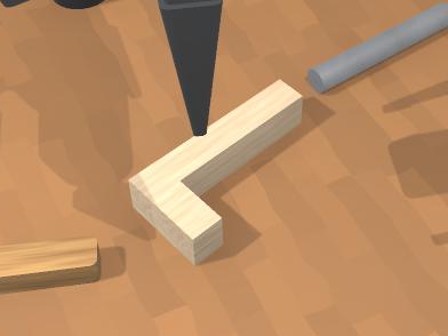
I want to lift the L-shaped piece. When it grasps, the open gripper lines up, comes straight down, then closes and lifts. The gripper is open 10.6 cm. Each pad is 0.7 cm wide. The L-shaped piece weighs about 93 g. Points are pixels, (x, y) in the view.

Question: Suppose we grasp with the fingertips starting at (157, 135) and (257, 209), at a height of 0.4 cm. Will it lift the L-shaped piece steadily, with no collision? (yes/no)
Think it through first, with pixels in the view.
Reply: Way in: clear.
The fingers overlap it by 2.7 cm from their tips.
Width at the pads: 2.5 cm
Once gripped, the pads press on it head-on.
Weight: about 93 g
Center of mass: (213, 165), 0.7 cm horizontally from the middle of where it's gripped
The pads can hold that.
Answer: yes
